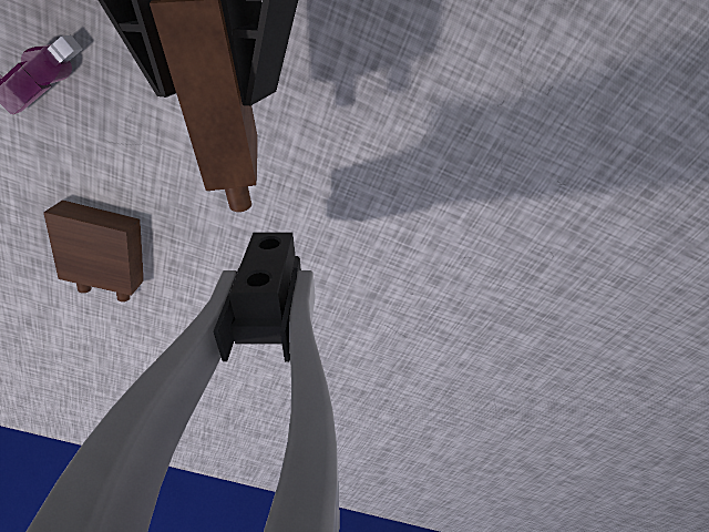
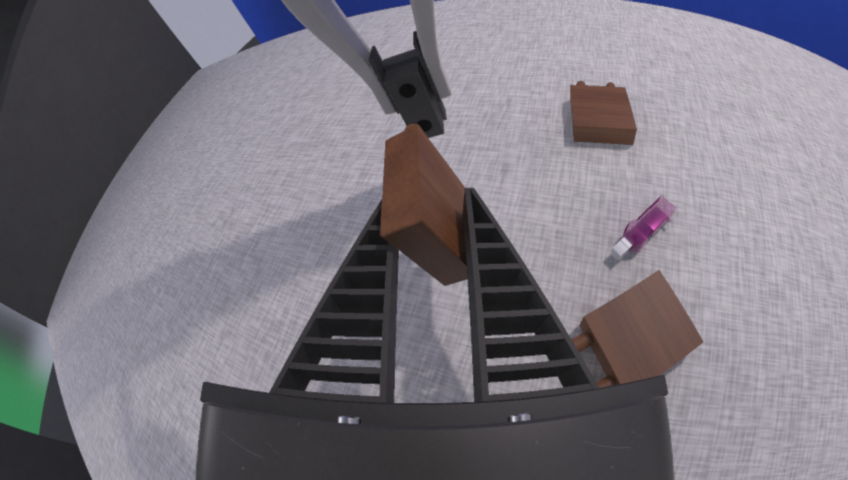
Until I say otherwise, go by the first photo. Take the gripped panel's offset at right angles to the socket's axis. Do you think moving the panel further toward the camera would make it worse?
No

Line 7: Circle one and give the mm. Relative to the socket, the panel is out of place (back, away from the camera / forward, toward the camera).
Back, away from the camera, 4 mm

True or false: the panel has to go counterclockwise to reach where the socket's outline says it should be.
False.

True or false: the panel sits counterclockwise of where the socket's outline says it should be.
True.

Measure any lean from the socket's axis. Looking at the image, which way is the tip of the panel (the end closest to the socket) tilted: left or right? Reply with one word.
right

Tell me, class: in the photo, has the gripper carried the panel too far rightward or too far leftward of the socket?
It has carried it too far leftward.

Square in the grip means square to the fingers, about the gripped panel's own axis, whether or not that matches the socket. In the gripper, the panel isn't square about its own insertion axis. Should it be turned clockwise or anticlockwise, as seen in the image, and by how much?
clockwise, 29°

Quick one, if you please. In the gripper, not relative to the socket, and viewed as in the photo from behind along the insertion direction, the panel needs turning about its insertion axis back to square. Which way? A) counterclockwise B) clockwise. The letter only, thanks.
B

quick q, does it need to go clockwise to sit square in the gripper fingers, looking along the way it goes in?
yes
